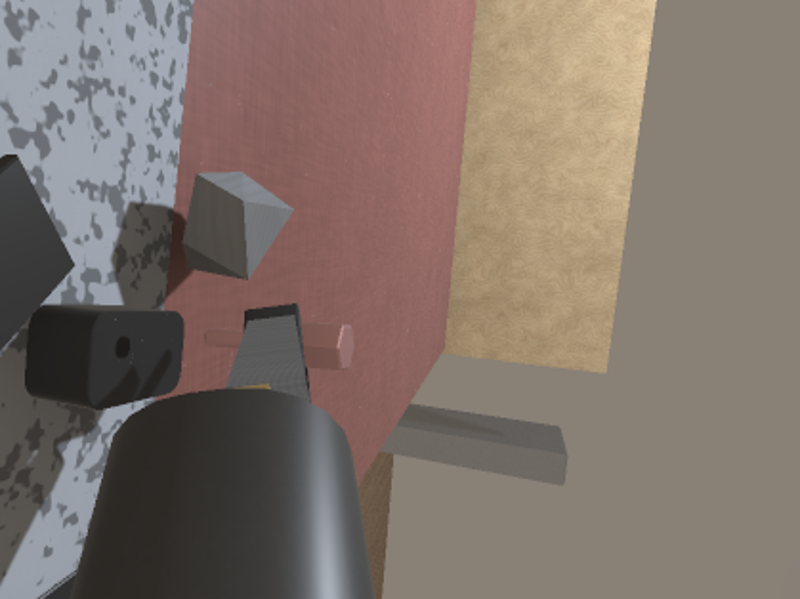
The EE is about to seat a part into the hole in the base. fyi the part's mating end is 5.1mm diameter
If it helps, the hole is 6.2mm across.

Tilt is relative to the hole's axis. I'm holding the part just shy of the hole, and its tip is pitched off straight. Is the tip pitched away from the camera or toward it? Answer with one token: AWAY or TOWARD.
AWAY
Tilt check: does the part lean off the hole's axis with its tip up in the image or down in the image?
Down
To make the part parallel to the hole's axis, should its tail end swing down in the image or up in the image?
Down
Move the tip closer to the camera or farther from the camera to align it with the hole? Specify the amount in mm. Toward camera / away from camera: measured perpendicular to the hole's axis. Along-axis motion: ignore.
Closer, 27.3 mm
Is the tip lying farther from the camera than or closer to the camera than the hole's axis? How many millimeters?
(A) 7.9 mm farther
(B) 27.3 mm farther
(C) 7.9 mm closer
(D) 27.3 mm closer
B
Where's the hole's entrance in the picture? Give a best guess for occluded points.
[122, 347]
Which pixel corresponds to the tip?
[207, 337]
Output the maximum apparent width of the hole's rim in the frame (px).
25 px
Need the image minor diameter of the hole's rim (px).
15 px
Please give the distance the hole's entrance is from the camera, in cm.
15.1 cm
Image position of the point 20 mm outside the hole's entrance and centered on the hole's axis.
[192, 357]
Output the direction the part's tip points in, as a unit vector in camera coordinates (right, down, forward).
[-0.89, -0.05, 0.45]
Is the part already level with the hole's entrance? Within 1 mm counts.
No
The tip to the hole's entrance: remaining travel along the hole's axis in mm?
9.1 mm
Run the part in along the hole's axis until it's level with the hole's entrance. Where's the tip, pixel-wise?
[180, 333]
